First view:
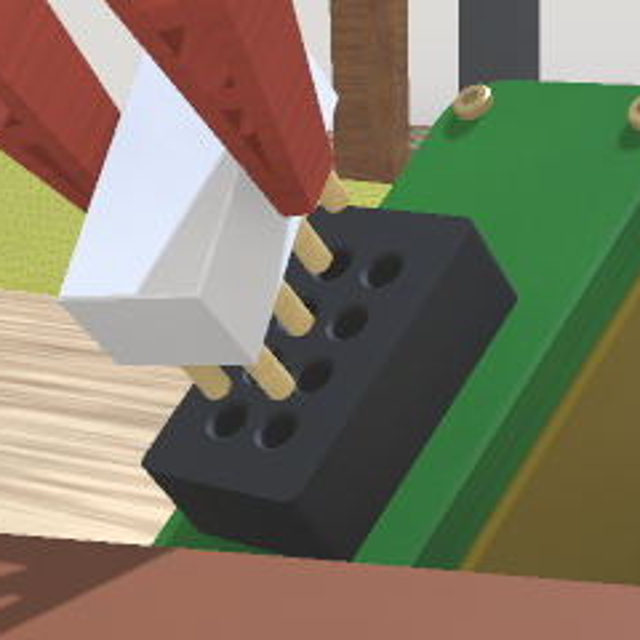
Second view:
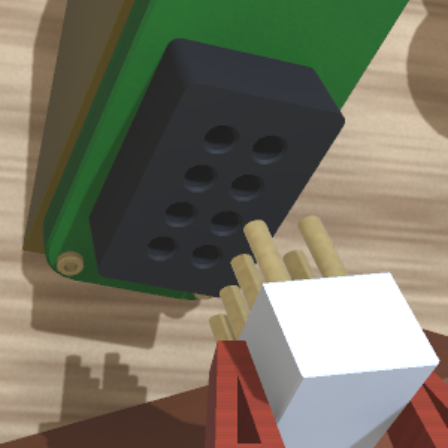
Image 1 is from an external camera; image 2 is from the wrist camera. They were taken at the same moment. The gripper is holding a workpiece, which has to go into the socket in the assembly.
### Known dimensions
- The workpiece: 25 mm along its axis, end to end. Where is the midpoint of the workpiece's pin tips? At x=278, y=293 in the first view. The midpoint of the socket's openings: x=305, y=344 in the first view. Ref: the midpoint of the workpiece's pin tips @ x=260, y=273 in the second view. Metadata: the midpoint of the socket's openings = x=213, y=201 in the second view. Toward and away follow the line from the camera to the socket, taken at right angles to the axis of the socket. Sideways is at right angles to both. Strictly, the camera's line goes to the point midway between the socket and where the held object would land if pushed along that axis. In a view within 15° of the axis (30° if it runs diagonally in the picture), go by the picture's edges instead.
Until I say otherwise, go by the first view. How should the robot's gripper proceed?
Tilt the workpiece's back end 10° farther from the camera, pivoting on its leading end. Roll it 14° clockwise, as seen from its back end. Shift the workpiece 1 mm left and 6 mm farther from the camera. Then push it straight in.
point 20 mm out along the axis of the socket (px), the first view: x=219, y=226
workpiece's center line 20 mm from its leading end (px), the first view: x=193, y=186
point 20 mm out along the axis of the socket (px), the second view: x=247, y=296
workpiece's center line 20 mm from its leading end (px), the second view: x=314, y=398
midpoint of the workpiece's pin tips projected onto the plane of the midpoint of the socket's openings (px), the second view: x=238, y=217
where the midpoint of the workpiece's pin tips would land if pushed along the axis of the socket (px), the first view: x=329, y=365
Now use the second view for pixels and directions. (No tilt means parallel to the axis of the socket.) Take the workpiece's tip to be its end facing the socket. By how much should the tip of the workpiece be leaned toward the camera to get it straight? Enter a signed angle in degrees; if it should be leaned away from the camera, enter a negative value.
-10°
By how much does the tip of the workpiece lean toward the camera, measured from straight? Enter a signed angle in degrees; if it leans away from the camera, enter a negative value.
10°
